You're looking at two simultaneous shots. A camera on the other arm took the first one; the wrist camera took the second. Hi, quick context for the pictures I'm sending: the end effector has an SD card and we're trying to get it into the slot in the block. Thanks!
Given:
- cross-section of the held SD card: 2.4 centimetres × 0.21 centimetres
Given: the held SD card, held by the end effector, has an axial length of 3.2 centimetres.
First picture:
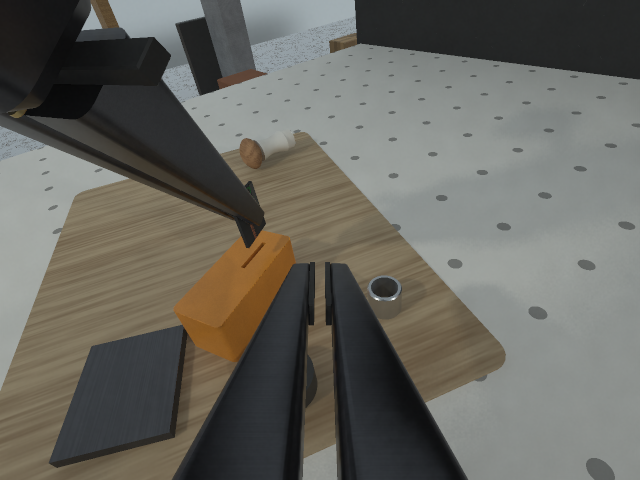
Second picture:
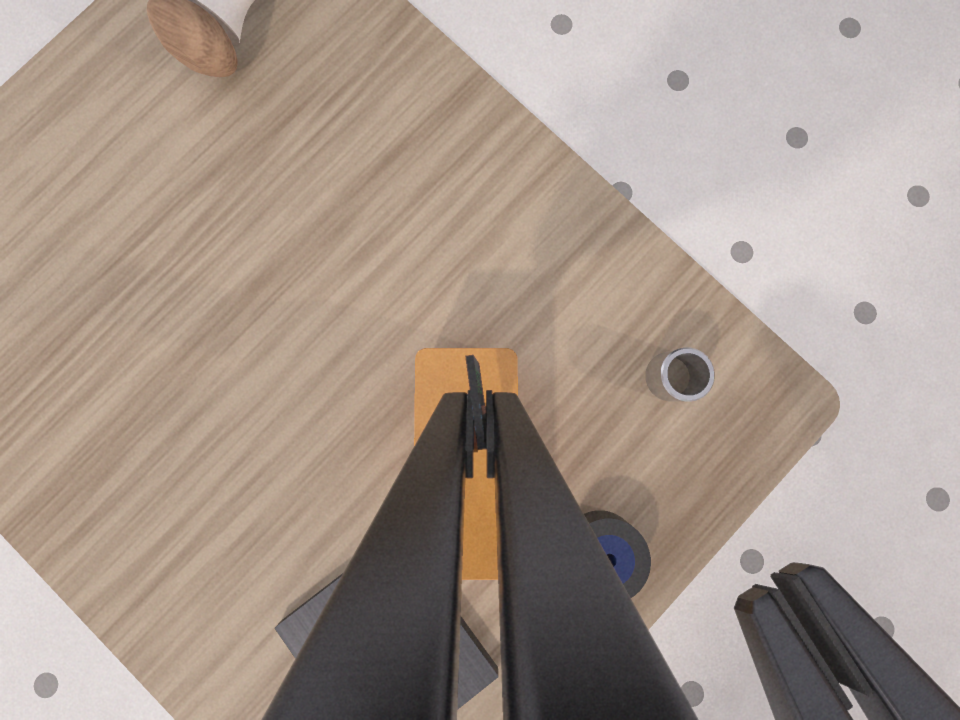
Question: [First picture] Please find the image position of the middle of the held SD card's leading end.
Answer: [256, 235]
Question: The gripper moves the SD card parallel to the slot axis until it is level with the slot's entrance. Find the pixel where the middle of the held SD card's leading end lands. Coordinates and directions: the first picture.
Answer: [261, 250]
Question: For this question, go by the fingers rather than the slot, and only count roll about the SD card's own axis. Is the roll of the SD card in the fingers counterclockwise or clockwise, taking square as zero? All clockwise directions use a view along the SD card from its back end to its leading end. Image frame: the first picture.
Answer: counterclockwise
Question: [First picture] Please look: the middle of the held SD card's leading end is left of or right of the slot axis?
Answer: right
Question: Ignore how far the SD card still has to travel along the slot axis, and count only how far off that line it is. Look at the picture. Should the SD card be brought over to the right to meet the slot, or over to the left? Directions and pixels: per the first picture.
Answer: left
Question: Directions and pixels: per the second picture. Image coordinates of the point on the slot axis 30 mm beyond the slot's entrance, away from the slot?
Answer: [472, 419]
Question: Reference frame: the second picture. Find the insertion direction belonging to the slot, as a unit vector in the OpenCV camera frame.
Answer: [0.00, 0.08, 1.00]
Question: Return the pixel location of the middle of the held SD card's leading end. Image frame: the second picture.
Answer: [481, 401]
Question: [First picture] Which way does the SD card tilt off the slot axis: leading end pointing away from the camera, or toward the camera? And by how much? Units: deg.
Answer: toward, 2 degrees
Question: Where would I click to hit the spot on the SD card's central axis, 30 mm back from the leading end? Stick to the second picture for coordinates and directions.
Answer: [475, 402]
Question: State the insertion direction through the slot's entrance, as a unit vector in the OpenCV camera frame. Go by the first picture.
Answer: [0.13, 0.76, 0.64]
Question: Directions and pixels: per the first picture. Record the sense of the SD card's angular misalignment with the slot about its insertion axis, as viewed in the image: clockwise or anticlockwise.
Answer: anticlockwise
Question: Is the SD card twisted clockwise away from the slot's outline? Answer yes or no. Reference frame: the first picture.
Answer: No
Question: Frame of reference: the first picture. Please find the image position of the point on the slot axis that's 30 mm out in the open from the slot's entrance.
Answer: [241, 217]
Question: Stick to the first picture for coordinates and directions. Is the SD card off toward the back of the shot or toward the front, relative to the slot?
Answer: Toward the back
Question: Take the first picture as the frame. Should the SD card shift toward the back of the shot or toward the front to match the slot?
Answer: Toward the front
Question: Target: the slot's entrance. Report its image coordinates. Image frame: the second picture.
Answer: [473, 415]
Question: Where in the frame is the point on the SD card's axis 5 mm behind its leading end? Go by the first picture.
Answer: [254, 229]
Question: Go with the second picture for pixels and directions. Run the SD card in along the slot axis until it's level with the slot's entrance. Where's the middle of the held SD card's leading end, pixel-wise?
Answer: [481, 401]
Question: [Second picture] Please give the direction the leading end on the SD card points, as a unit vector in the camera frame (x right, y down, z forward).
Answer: [0.05, 0.08, 1.00]
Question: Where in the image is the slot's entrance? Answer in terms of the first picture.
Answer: [253, 254]
